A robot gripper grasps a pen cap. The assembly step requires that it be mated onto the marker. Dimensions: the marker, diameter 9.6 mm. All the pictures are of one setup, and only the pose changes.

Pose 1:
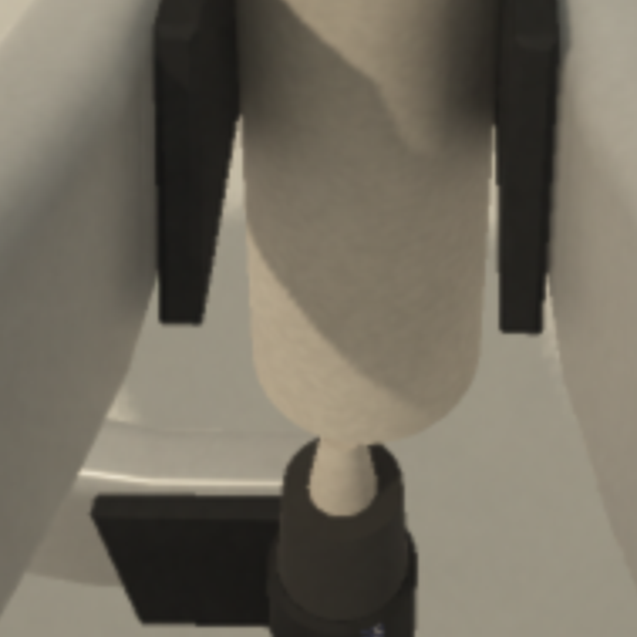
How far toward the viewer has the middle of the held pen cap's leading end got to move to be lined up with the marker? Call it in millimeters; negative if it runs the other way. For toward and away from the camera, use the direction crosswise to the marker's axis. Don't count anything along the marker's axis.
-2.5

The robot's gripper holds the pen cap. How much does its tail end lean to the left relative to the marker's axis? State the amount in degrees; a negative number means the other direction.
0

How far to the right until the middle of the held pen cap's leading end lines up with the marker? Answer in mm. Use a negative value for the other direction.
-1.6
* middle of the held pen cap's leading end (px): (366,345)
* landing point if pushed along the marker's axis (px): (365,464)
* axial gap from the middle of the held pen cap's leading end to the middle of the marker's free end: 14.1 mm

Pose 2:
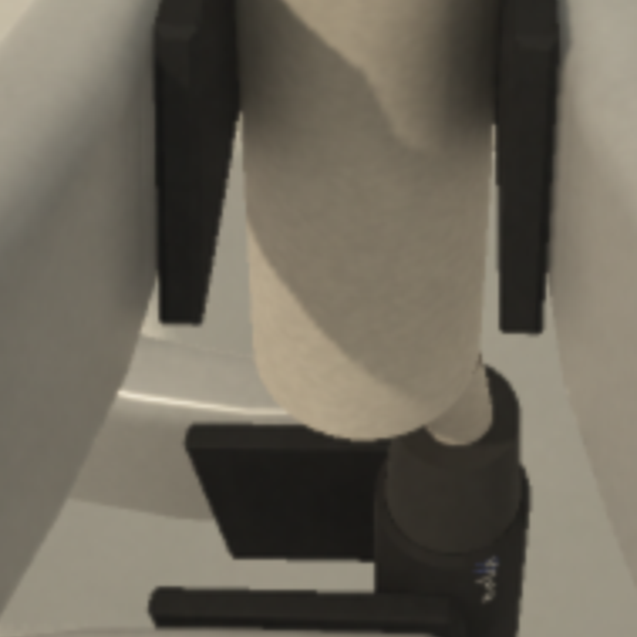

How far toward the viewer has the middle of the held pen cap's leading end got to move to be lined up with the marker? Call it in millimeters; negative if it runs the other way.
-1.3

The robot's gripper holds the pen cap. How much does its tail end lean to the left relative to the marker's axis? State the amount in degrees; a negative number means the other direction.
0

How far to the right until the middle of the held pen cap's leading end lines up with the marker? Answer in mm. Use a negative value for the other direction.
6.1
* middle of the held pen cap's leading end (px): (367,340)
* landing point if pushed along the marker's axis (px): (367,372)
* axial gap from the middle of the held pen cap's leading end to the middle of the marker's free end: 3.8 mm

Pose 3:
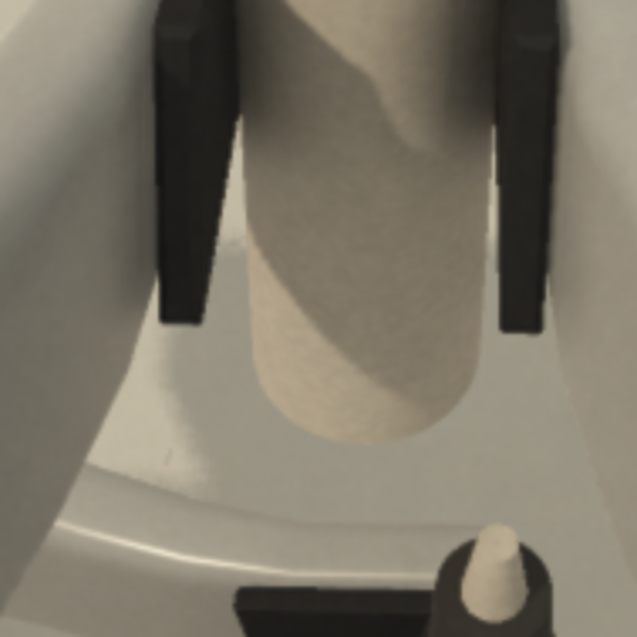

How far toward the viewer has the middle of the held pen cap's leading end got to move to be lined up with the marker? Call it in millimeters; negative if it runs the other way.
0.6

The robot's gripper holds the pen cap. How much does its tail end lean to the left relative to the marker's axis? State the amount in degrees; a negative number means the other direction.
0

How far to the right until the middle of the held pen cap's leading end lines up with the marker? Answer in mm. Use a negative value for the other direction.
9.4
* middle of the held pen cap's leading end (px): (366,345)
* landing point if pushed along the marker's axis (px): (365,530)
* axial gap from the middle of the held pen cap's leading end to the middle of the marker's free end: 23.0 mm

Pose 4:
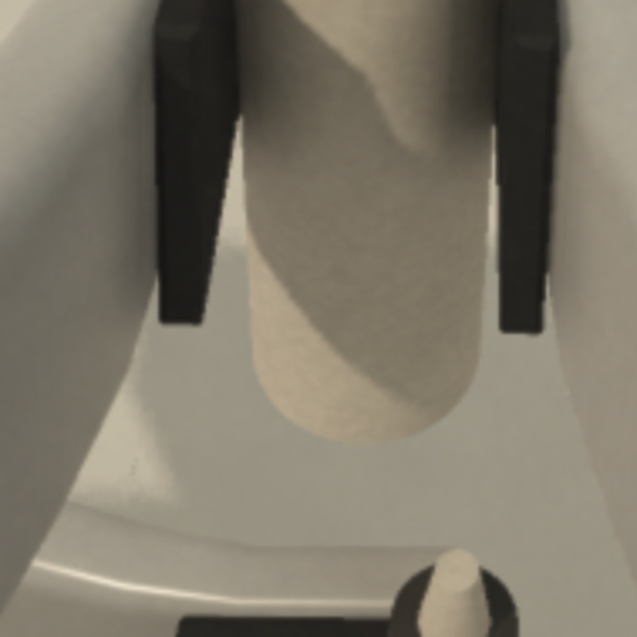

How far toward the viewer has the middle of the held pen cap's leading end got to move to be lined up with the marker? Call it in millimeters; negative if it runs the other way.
8.8

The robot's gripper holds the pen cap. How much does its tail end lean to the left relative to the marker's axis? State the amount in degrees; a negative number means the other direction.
0

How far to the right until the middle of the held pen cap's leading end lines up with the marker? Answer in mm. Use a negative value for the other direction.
6.3
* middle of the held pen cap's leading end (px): (366,345)
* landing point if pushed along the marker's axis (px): (366,446)
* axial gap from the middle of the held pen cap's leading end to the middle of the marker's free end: 12.1 mm

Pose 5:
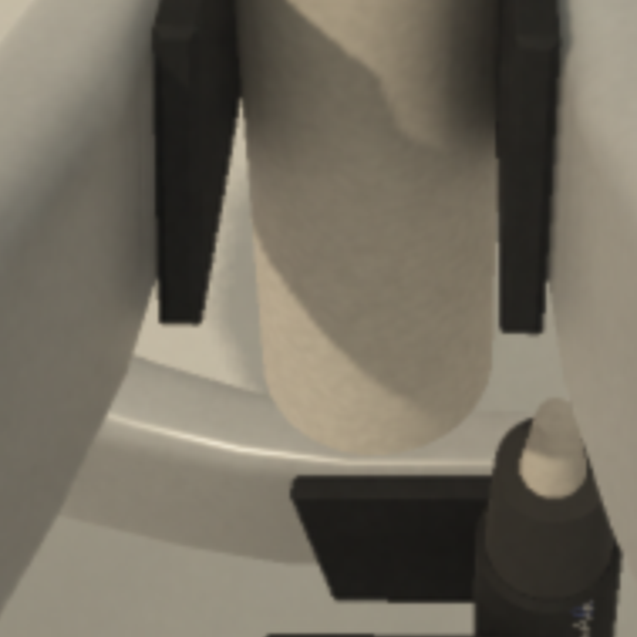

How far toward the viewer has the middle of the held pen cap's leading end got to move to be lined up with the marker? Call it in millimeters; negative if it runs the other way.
-4.7

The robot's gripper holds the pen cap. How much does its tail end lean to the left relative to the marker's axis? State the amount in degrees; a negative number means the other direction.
0

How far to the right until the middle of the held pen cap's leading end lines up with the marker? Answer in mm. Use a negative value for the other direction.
12.0
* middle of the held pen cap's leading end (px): (378,357)
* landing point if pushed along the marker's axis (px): (382,476)
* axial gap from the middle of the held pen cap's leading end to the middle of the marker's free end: 14.5 mm

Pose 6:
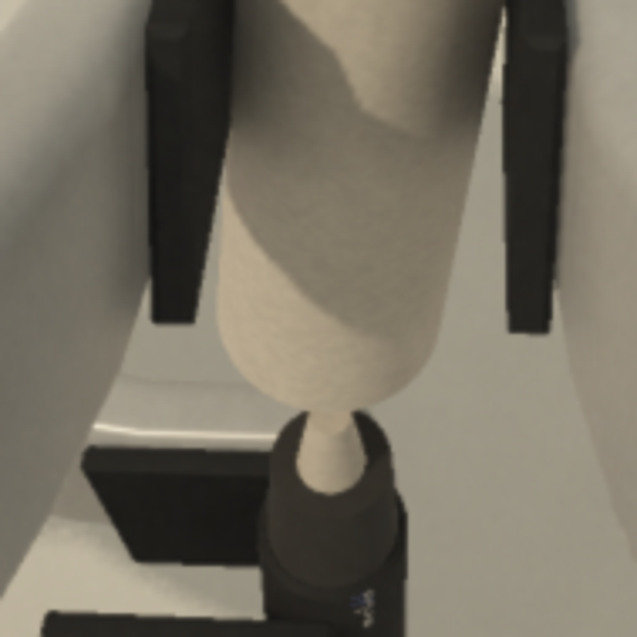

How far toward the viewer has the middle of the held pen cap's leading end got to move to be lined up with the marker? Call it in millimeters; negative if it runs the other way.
1.6

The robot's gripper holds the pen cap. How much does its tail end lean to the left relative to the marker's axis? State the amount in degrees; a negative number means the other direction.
-4

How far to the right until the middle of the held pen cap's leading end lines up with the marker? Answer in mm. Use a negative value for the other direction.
-0.2
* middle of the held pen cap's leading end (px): (329,310)
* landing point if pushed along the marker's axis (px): (331,393)
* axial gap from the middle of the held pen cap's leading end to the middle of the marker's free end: 11.2 mm

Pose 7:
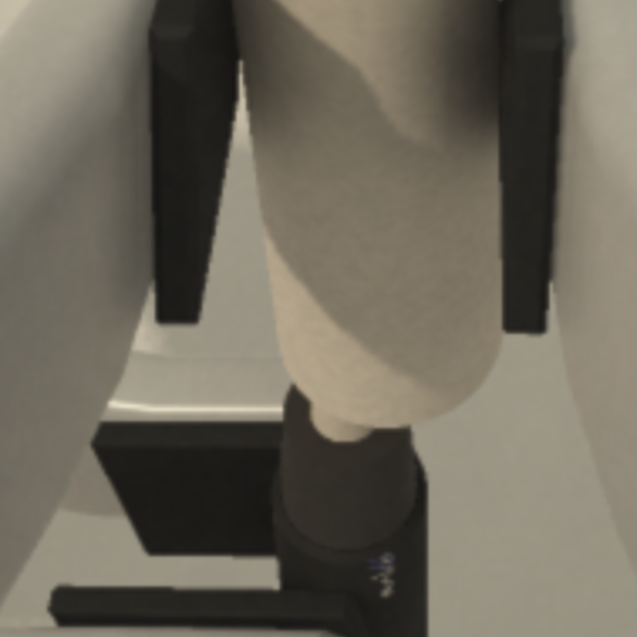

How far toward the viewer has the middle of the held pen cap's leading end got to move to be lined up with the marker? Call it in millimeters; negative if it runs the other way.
-0.5

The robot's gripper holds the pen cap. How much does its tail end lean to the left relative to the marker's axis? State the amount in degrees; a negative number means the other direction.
2

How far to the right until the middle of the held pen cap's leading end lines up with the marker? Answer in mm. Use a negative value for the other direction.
-3.2
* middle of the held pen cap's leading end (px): (391,327)
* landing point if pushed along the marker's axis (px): (391,359)
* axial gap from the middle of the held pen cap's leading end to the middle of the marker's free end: 3.8 mm

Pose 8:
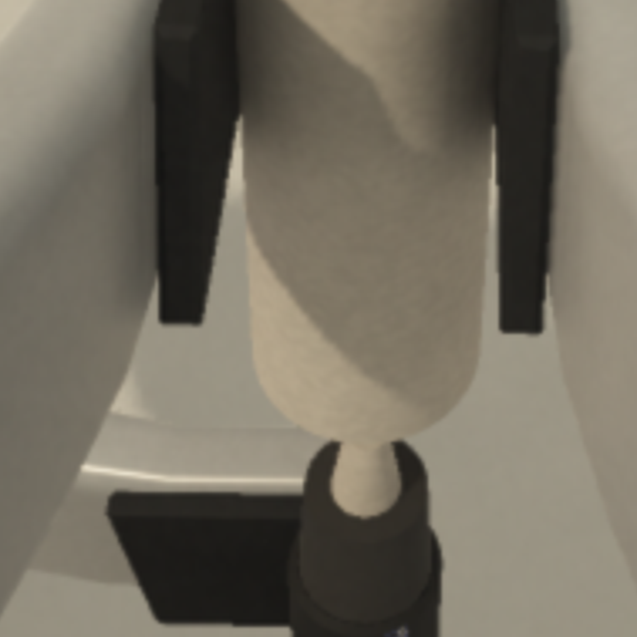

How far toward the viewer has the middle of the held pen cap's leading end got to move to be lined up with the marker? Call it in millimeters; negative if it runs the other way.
0.0

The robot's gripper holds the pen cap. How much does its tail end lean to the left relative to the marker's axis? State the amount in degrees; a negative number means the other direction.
0

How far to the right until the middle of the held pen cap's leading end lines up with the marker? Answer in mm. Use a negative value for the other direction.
0.0
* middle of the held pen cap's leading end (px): (366,345)
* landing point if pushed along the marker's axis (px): (366,431)
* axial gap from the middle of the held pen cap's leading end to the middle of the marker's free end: 10.2 mm
